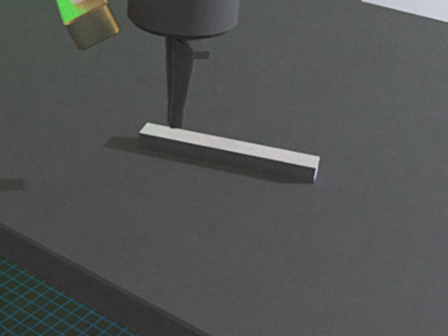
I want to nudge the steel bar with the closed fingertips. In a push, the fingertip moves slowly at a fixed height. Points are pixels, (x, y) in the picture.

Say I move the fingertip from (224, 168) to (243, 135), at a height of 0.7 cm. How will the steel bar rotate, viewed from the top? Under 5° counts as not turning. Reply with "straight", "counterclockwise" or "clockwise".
counterclockwise
